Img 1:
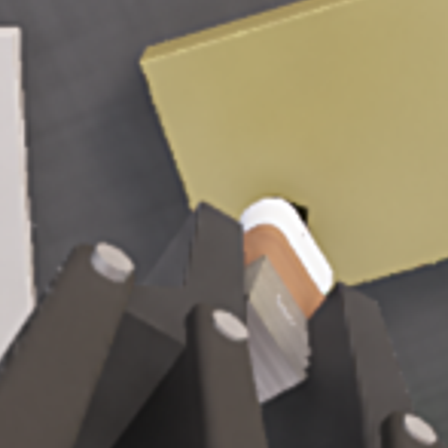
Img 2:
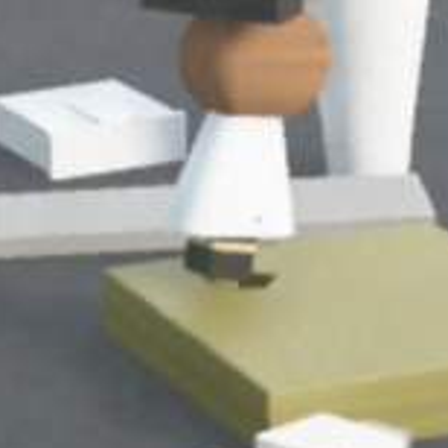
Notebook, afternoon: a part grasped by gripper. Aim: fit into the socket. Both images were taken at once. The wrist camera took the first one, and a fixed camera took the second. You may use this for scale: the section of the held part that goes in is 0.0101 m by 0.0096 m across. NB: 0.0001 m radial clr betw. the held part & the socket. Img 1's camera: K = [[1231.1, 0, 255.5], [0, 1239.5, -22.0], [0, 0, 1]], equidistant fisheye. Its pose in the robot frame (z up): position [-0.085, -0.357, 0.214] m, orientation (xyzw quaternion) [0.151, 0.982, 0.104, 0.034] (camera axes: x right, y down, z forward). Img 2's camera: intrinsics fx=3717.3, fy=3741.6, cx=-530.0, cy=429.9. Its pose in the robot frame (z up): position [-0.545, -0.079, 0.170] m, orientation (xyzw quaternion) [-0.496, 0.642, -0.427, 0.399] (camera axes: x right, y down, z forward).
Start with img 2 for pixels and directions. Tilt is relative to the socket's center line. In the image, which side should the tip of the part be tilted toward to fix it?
Right

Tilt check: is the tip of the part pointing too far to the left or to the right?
left

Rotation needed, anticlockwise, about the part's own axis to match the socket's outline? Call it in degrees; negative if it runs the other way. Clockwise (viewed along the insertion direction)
-15

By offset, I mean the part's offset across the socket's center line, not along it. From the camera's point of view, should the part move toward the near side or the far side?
Toward the far side.

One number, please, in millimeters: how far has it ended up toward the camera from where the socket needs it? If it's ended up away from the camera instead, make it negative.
+1 mm

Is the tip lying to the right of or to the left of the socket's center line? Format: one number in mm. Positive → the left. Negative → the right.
3

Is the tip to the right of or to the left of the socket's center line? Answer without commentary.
left

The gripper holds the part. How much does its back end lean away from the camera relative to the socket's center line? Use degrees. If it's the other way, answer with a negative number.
5

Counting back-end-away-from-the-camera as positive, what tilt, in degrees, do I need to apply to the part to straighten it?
-5 degrees
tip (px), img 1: (288, 243)
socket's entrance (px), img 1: (282, 224)
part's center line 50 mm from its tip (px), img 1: (259, 329)
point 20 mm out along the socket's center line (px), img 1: (280, 273)
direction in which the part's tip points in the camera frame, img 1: [0.11, -0.03, 0.99]
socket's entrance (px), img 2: (240, 279)
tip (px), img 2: (219, 273)
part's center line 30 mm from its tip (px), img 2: (252, 67)
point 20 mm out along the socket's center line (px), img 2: (237, 145)
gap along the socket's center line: 1 mm
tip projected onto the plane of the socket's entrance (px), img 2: (219, 283)
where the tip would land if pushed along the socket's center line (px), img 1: (288, 240)

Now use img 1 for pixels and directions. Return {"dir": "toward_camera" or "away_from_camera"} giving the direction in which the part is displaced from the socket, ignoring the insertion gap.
{"dir": "away_from_camera"}
